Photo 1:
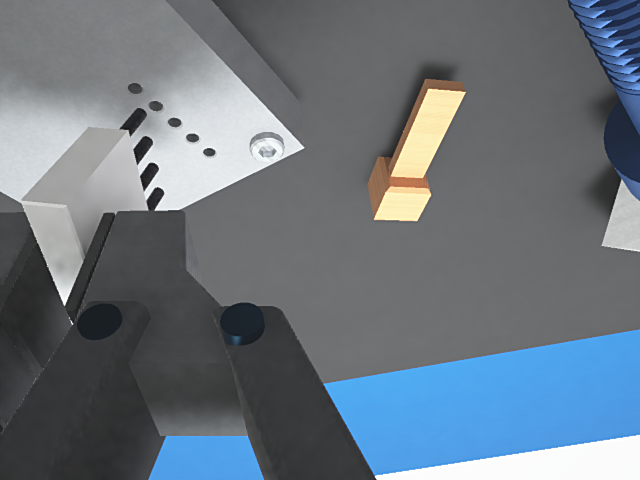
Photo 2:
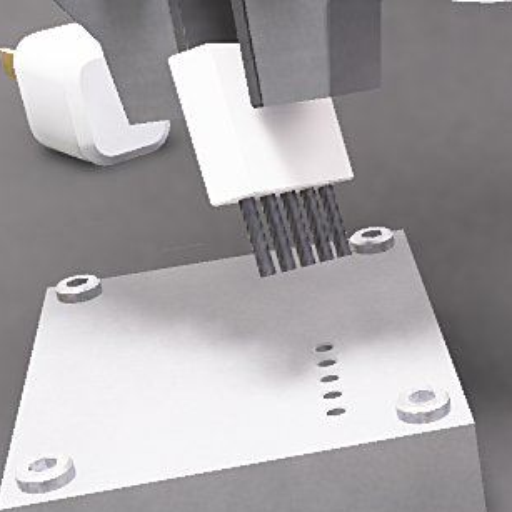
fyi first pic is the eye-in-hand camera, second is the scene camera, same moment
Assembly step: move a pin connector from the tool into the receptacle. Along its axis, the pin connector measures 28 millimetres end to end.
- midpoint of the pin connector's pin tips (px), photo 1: [153, 167]
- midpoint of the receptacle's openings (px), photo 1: [174, 123]
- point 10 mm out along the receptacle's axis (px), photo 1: [172, 163]
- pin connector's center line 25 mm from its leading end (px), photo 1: [84, 266]
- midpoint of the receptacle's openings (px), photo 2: [329, 377]
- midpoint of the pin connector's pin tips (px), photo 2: [308, 265]
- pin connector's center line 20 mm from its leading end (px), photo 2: [264, 114]
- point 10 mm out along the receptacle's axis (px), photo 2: [316, 308]
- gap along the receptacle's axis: 14 mm
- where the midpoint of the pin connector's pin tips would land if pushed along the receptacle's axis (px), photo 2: [326, 363]
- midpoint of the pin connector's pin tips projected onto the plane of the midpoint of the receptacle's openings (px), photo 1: [157, 108]
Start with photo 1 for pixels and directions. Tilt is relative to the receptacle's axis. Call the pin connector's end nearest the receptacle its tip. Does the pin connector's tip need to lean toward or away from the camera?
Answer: It needs to lean toward the camera.
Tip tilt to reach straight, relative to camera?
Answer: 11° toward the camera.
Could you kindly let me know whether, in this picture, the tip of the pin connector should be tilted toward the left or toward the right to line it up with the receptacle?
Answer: The tip should be tilted toward the left.
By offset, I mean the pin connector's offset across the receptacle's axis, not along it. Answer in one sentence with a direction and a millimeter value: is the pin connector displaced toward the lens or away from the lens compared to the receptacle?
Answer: It is displaced 3 mm toward the lens.
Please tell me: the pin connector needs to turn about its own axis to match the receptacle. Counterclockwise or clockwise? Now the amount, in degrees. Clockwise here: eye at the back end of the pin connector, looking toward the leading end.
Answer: counterclockwise, 29°
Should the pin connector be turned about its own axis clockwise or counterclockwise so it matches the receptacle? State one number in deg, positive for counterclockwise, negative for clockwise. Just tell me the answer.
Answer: 29
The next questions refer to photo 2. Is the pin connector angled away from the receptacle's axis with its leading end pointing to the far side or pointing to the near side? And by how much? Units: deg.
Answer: near side, 21°
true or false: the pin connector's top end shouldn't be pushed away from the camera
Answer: true
